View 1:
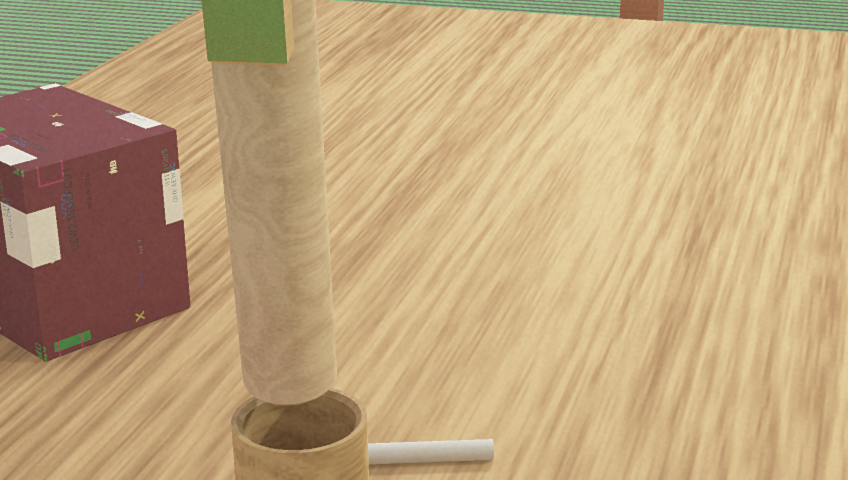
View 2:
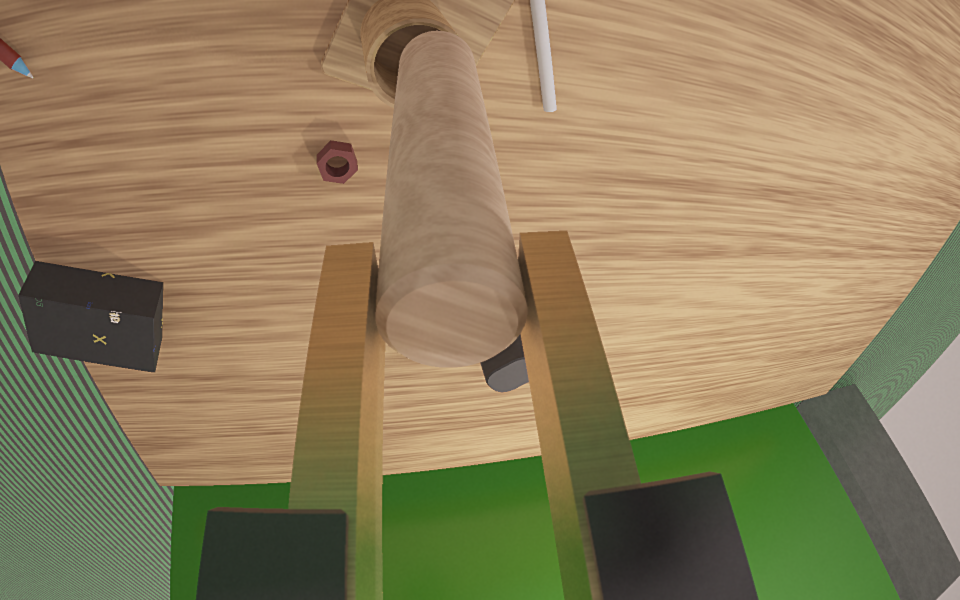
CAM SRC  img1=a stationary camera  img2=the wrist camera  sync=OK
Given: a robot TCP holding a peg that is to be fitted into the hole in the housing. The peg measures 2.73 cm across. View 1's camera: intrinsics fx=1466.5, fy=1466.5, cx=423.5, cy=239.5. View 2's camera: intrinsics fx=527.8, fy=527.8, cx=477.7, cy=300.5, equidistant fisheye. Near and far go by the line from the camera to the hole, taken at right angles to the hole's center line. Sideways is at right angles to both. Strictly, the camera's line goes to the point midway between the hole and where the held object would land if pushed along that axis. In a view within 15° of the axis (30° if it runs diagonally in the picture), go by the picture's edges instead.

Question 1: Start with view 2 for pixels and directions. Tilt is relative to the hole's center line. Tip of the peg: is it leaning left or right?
Right.
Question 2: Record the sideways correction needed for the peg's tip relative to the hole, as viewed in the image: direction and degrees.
Left, 8°
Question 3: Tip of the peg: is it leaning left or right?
Right.
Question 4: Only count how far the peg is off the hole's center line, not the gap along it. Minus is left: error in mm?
7.0 mm
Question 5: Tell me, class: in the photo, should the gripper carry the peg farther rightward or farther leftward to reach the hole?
It should carry it farther leftward.
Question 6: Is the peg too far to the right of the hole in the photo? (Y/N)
Y
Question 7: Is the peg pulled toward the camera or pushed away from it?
pulled
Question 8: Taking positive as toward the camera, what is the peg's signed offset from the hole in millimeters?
+1.1 mm
